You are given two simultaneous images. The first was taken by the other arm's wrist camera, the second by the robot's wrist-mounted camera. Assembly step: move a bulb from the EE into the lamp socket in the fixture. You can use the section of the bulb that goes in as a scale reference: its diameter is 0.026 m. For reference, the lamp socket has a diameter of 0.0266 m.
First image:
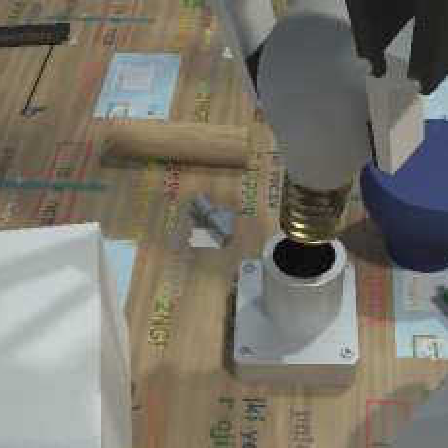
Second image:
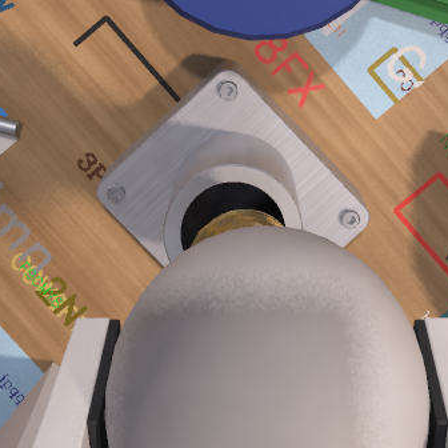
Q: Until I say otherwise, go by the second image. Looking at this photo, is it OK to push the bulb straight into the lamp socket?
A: No. Tilt the bulb's tail end 4° to the left and 4° away from the viewer, pivoting on its leading end. Move the bulb 2.5 mm to the left. Then slide it straight in.
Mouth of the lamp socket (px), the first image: [304, 255]
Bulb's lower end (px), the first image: [310, 224]
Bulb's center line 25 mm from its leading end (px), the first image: [320, 168]
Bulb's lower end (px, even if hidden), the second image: [243, 262]
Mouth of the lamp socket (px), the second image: [233, 233]
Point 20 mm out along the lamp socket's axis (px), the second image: [232, 268]
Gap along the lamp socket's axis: 17.0 mm
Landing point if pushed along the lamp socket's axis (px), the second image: [243, 232]
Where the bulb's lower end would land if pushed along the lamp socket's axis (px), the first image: [308, 257]
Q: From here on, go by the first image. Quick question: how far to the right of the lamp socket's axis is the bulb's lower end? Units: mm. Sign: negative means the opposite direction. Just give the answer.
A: 2.0
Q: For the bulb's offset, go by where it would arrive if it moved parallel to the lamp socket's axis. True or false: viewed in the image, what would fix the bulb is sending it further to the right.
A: False
